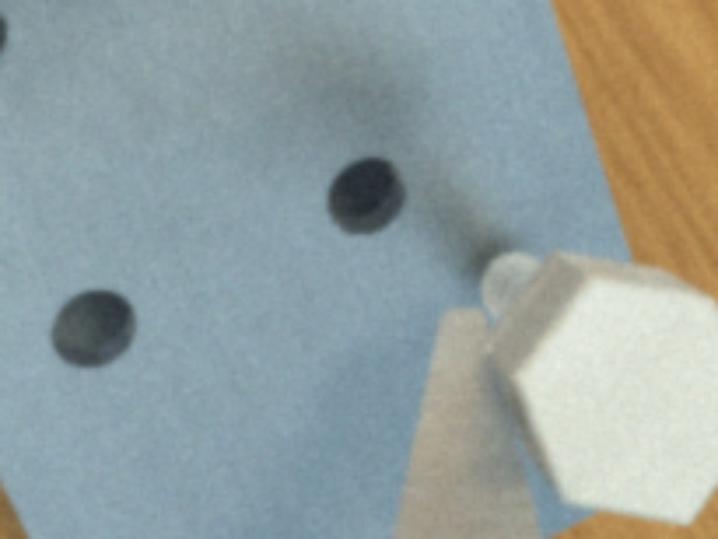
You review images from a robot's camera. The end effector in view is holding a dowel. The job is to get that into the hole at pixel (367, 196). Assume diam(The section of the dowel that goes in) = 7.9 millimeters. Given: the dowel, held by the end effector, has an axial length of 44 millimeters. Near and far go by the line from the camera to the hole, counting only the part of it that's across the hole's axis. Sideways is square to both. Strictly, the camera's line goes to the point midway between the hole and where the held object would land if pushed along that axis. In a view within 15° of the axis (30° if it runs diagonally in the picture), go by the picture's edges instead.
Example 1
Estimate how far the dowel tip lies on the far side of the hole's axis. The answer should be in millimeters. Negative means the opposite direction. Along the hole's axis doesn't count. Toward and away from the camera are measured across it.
20.0
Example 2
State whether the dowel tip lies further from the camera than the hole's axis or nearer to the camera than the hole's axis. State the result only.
Further
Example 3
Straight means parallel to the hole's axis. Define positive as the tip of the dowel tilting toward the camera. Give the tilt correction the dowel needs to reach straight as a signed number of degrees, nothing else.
24
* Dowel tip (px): (516, 288)
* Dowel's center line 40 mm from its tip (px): (624, 387)
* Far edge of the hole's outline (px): (390, 223)
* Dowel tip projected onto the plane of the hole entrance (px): (504, 275)
